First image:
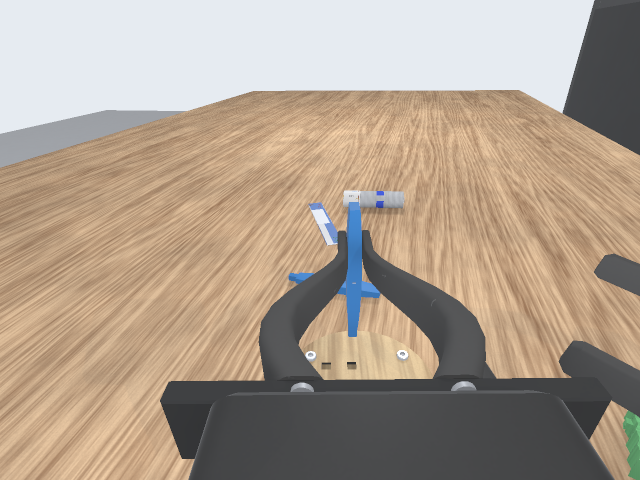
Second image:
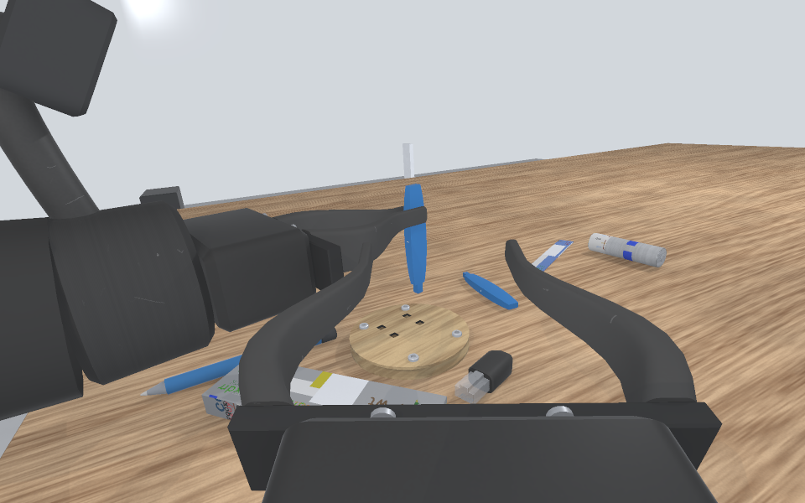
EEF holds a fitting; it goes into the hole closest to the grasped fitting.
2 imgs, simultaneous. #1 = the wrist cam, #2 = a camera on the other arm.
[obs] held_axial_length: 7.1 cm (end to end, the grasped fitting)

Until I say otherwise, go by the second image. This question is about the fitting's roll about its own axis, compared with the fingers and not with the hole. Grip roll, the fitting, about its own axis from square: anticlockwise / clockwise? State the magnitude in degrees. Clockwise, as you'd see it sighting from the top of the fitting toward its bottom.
Unclear from this view: somewhere between 22 deg clockwise and 12 deg anticlockwise. I'd look again from closer, or from another side.

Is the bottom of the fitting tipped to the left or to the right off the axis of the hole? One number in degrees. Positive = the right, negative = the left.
0

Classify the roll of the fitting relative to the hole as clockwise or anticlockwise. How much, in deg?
Can't tell exactly from this view: somewhere between 29 deg clockwise and 5 deg anticlockwise. A closer look or another angle would help.
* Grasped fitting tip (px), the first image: [352, 334]
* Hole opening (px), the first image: [351, 365]
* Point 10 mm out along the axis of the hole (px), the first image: [351, 352]
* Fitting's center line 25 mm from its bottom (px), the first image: [353, 295]
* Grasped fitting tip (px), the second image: [418, 292]
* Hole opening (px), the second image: [419, 322]
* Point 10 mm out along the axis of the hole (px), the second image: [419, 309]
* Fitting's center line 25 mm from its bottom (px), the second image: [416, 256]
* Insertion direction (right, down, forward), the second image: [0.06, 0.94, 0.33]
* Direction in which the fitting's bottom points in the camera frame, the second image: [0.06, 0.94, 0.33]
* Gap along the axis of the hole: 22.9 mm
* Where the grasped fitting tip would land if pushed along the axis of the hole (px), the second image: [419, 322]
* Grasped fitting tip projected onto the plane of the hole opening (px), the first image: [351, 365]

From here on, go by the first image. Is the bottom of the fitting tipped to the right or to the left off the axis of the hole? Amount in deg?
0 deg

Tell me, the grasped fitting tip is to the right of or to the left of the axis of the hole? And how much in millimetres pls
0.0 mm
